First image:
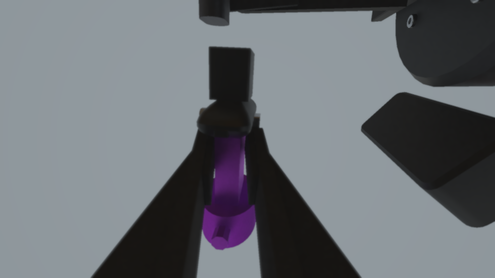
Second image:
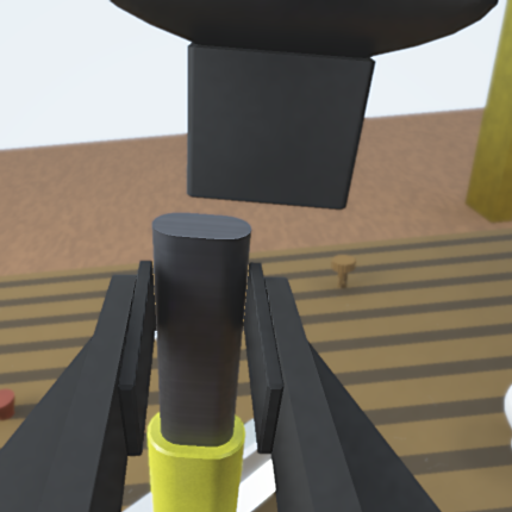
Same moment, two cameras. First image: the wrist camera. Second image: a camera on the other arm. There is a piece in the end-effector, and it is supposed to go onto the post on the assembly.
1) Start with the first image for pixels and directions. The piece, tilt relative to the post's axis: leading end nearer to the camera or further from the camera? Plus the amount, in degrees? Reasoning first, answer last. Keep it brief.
Leading end at [234, 50]
50 mm back along its center line: [231, 168]
If it were straight, that would be at [231, 168]
The difference has a component of 0.0 px nearer to the camera
At about 0.99 px/mm, that's 0.0 / 0.99 = 0.0 mm
Its back end leans asin(0.0 / 50) = 0° that way
Final answer: 0 degrees
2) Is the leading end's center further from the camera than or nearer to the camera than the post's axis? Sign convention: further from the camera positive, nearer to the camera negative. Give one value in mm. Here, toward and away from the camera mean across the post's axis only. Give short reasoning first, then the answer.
The first image: leading end at [234, 50], post at [214, 21]
The second image: leading end at [266, 186], post at [202, 225]
Let g be the gap along the axis, d the offset away from the first image's camera, and s the offset to the right in the first image
s ≈ 7.7 mm
In the first image it looks 8.9 mm out along the axis: 0.98 g + 0.19 d - 0.01 s = 8.9
In the second image it looks 9.3 mm across the axis (right is positive): -0.95 d - 0.31 s = 9.3
Solving: g = 11.5 mm, d = -12.3 mm
Final answer: -12.3
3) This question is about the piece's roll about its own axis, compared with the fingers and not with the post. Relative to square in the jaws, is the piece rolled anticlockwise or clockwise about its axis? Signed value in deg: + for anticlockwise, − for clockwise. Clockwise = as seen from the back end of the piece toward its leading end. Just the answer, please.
10
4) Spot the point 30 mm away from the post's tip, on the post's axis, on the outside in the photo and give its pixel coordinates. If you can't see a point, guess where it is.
[215, 95]
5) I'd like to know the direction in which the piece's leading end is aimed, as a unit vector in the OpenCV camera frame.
[0.05, -0.95, -0.31]
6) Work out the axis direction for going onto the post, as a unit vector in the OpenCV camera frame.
[0.05, -0.95, -0.31]
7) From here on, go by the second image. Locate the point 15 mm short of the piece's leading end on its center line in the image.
[278, 72]
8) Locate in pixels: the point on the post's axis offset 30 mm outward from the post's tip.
[206, 28]
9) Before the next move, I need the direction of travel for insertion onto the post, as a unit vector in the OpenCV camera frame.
[-0.07, 0.82, 0.57]
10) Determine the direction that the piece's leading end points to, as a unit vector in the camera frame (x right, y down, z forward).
[-0.07, 0.82, 0.57]
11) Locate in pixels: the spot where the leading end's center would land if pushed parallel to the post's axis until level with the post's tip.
[259, 256]
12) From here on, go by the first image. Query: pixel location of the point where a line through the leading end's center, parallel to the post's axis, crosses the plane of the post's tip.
[235, 16]
